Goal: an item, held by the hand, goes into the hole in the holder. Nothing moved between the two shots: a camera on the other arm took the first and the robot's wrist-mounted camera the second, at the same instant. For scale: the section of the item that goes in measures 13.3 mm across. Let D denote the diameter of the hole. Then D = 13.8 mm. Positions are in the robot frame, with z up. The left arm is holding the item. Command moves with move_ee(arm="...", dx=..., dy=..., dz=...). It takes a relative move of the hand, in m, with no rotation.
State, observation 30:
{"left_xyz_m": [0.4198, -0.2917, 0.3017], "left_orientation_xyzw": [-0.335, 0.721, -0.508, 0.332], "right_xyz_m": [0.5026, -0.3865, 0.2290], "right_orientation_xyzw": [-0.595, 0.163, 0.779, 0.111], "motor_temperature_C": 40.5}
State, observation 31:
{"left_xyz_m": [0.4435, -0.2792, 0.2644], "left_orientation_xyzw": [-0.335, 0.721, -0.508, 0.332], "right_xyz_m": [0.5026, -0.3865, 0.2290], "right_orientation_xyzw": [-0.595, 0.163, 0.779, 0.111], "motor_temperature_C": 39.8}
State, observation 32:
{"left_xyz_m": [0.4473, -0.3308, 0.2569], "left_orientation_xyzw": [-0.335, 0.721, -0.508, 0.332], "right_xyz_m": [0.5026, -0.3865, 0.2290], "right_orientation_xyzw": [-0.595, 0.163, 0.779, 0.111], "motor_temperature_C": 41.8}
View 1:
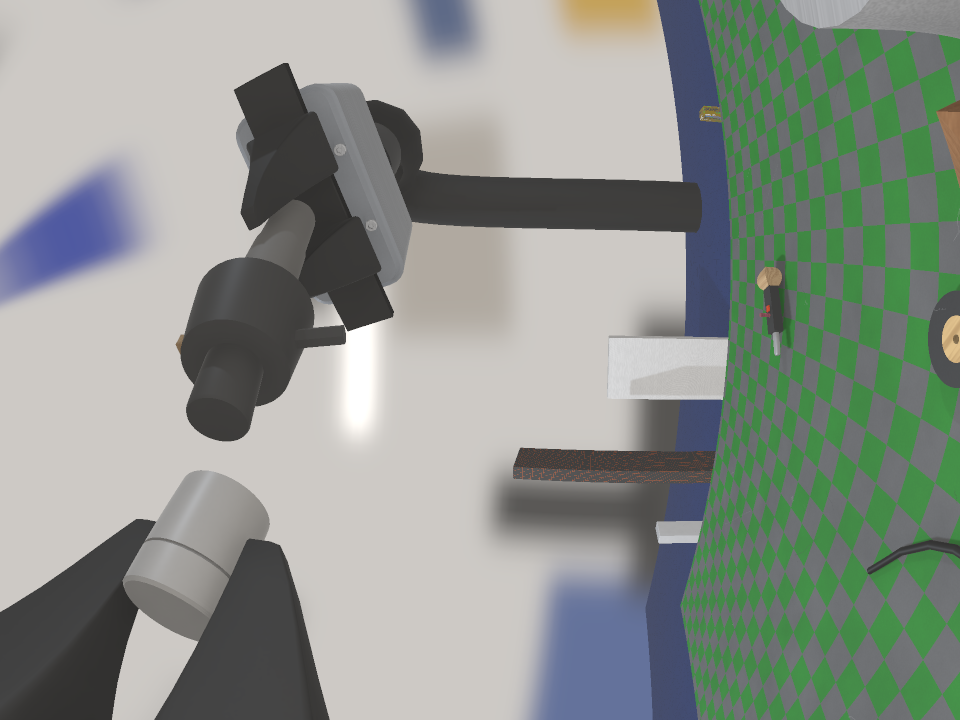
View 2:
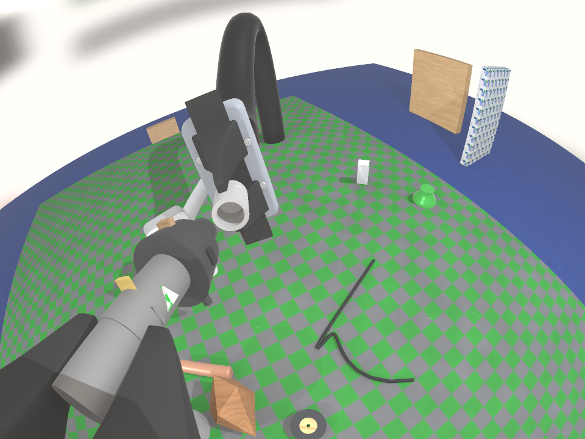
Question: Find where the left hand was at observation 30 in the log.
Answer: [0.4198, -0.2917, 0.3017]

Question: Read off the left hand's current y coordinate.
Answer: -0.3308

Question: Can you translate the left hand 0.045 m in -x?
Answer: move_ee(arm="left", dx=-0.0450, dy=0.0000, dz=0.0000)
